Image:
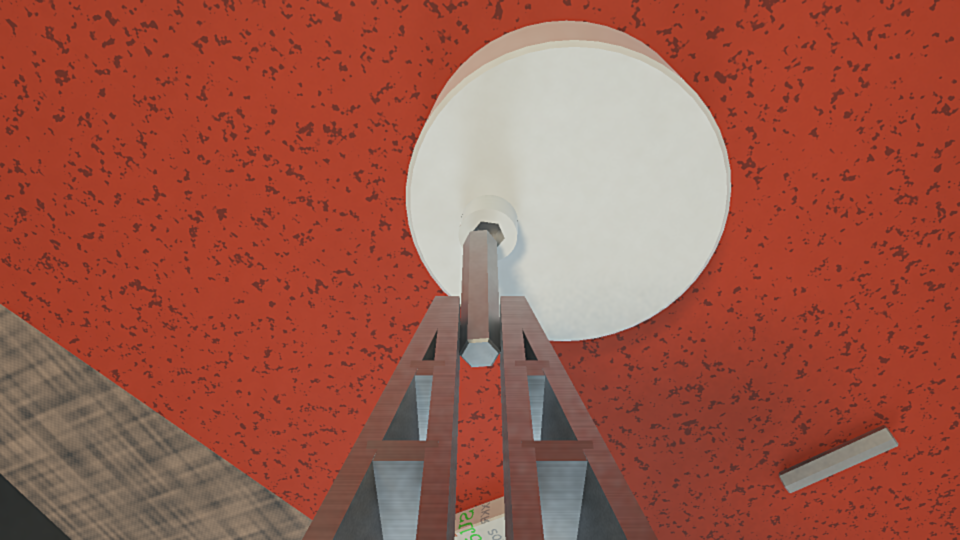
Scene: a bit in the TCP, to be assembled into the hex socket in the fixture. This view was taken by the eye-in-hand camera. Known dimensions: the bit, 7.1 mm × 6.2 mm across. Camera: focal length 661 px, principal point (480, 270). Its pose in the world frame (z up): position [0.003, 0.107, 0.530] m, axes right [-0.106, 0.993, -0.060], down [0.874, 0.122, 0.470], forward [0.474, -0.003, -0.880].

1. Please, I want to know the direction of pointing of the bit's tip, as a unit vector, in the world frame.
[-0.10, -0.07, -0.99]
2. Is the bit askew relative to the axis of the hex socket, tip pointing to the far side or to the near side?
Near side
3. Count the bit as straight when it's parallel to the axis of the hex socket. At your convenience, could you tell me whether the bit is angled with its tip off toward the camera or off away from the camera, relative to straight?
Toward
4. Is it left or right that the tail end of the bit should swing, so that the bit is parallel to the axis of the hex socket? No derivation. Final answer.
Left
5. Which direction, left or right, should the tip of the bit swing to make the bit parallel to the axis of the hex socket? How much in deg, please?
Right, 4°
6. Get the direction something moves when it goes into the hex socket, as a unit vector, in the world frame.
[0.00, 0.00, -1.00]
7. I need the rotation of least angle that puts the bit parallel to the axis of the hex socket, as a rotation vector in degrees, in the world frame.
[4, -6, 0]
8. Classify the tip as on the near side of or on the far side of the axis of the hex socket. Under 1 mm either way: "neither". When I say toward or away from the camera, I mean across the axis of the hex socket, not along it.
neither
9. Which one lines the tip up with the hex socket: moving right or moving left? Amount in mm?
Right, 1 mm
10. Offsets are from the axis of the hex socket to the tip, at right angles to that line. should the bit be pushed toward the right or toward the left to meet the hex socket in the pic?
toward the right
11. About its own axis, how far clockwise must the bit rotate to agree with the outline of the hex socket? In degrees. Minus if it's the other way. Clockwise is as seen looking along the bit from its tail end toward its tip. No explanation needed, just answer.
12
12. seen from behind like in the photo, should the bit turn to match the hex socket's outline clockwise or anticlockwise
clockwise
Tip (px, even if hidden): (479, 242)
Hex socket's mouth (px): (487, 236)
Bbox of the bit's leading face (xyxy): [466, 230, 493, 253]
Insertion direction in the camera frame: [0.06, -0.47, 0.88]
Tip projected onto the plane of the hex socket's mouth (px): (480, 236)
